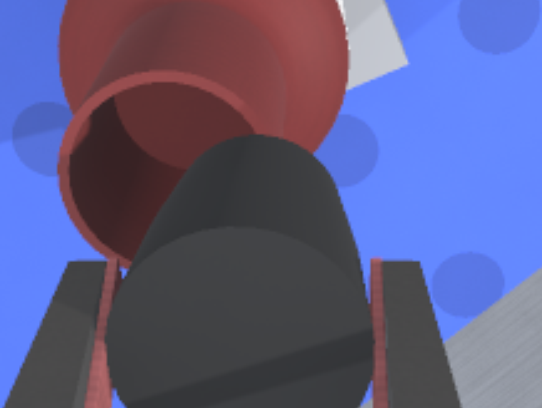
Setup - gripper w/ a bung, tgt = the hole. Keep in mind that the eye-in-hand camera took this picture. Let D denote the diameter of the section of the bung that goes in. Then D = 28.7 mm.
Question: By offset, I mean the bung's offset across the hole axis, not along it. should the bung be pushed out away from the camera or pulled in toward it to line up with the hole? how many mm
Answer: pulled in toward the camera, 2.6 mm

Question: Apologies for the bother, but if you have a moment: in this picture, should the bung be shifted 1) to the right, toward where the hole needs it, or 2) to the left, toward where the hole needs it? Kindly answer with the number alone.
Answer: 2

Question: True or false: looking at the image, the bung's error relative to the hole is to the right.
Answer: True

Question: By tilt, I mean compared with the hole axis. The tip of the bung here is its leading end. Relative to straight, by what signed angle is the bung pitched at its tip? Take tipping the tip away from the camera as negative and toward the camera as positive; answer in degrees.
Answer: -2°

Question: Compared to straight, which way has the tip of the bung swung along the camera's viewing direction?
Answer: Away from the camera

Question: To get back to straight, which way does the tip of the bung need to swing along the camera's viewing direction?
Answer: Toward the camera
